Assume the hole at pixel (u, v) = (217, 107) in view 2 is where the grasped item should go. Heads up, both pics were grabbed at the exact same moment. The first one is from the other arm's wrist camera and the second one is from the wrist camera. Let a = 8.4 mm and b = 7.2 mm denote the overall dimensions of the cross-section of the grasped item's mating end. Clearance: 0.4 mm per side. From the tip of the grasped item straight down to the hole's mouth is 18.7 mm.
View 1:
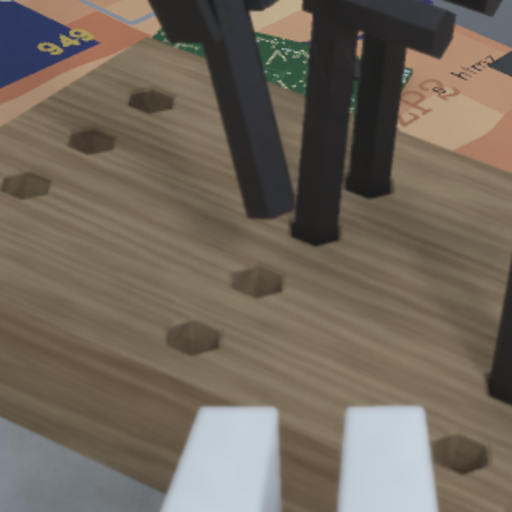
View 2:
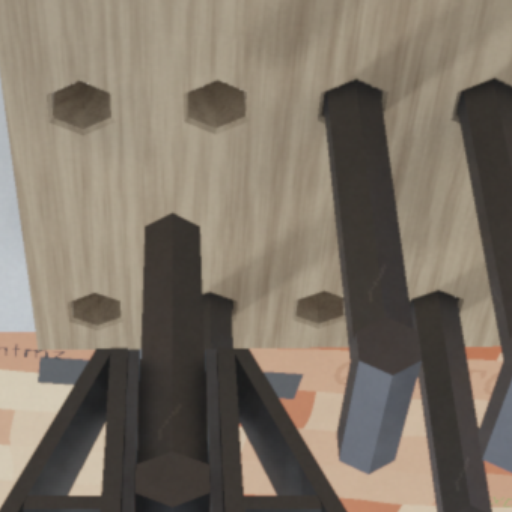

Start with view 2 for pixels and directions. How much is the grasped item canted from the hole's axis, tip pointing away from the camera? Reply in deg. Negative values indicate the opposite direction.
19

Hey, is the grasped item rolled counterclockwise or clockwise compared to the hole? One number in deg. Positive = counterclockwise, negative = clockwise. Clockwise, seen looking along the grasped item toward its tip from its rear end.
0

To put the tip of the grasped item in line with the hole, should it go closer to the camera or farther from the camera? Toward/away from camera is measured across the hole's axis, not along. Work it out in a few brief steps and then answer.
View 2: tip at (172, 238), hole at (217, 107)
View 1: tip at (271, 210), hole at (257, 279)
Let g be the gap along the axis, d the offset away from view 2's camera, and s the offset to the right in view 2
s ≈ -6.4 mm
In view 2 it looks 16.6 mm out along the axis: 0.71 g + 0.71 d + 0.02 s = 16.6
In view 1 it looks 10.6 mm out along the axis: 0.82 g - 0.27 d + 0.51 s = 10.6
Solving: g = 18.6 mm, d = 5.0 mm
Answer: Closer
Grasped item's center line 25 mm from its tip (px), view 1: (232, 54)
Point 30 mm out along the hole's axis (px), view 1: (269, 117)
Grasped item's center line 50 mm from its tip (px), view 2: (172, 491)
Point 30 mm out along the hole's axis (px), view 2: (224, 281)
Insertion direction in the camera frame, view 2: [-0.01, -0.82, 0.57]
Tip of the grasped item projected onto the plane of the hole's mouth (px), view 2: (171, 134)
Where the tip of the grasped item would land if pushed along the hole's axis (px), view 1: (264, 309)

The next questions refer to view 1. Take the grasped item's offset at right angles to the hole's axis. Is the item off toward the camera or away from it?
toward

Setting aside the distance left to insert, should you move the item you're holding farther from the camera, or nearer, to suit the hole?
Farther
